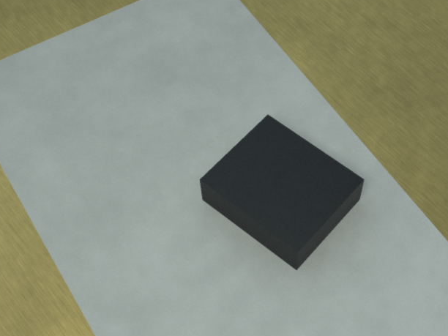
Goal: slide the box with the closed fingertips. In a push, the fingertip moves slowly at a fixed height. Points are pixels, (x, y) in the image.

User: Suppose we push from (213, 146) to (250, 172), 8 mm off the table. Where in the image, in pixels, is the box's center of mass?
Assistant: (281, 189)

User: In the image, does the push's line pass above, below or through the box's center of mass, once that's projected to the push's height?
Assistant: Through it

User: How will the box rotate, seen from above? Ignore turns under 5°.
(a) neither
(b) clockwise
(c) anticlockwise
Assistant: a
